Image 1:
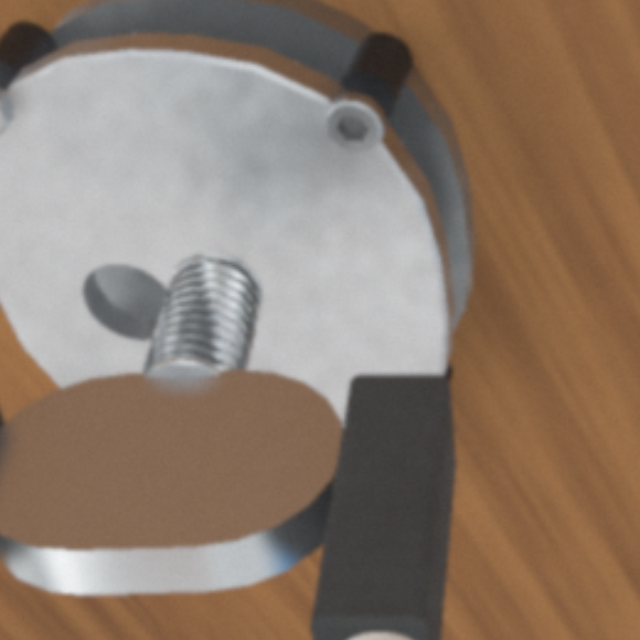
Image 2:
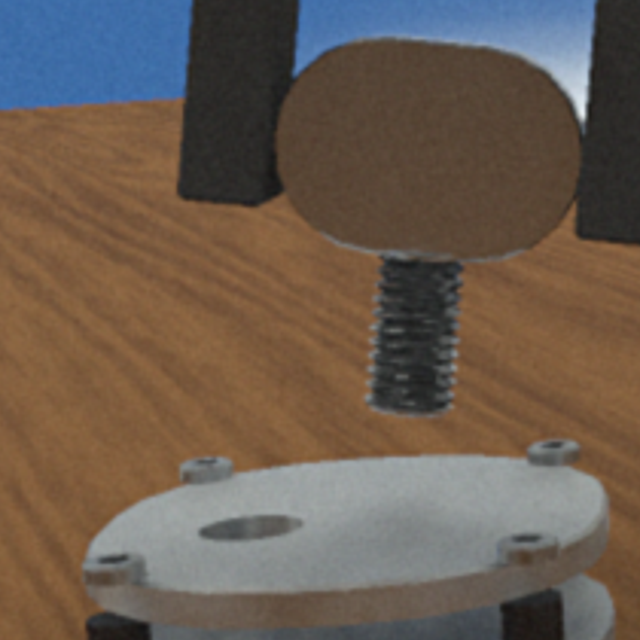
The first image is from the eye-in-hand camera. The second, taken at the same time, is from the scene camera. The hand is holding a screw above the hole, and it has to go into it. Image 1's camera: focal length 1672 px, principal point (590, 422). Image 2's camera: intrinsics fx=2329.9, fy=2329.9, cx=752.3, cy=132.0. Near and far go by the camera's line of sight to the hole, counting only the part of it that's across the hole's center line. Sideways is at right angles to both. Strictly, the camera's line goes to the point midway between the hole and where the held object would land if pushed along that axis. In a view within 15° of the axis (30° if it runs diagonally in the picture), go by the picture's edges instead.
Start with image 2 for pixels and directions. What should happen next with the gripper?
Tilt the screw's tail end 8.0° left, pivoting on its tip. Move the screw 14.1 mm left and 6.4 mm towards the camera. Then slide it straight in.
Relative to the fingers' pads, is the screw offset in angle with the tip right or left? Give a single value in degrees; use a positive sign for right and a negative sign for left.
0.0
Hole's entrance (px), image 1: (129, 302)
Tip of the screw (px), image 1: (218, 287)
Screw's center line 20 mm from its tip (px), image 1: (174, 448)
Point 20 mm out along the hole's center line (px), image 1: (47, 447)
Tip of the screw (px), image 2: (408, 408)
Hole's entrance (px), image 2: (251, 527)
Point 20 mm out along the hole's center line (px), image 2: (236, 296)
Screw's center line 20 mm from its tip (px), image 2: (428, 185)
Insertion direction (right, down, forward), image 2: [0.04, 1.00, 0.08]
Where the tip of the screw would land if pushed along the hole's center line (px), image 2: (413, 496)
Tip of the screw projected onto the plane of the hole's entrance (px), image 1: (246, 233)
